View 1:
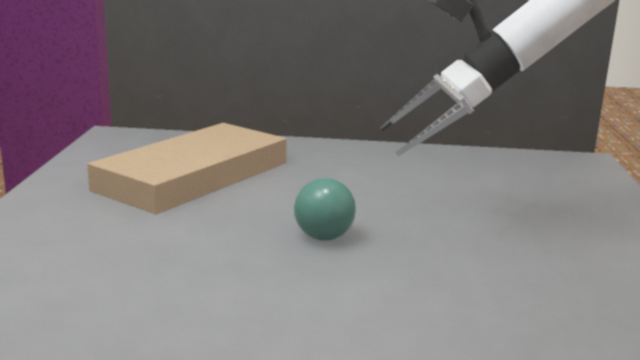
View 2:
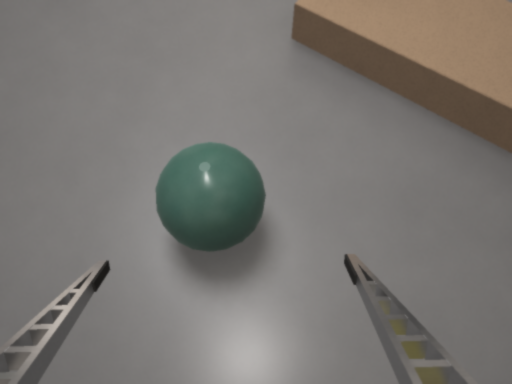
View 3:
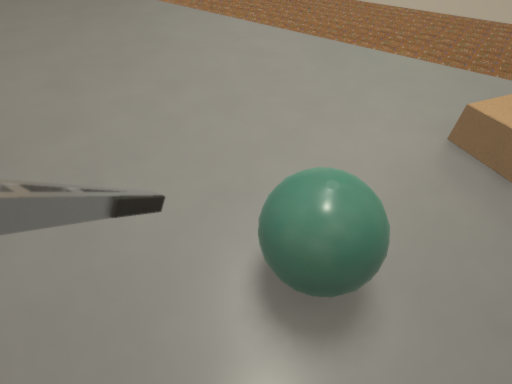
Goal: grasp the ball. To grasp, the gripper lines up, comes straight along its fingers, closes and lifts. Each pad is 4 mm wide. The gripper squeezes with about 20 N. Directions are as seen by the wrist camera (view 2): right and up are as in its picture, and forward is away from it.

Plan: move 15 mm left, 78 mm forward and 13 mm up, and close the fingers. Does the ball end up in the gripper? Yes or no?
No

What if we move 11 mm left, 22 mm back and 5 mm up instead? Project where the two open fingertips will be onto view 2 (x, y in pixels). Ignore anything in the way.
(50, 263) and (325, 256)
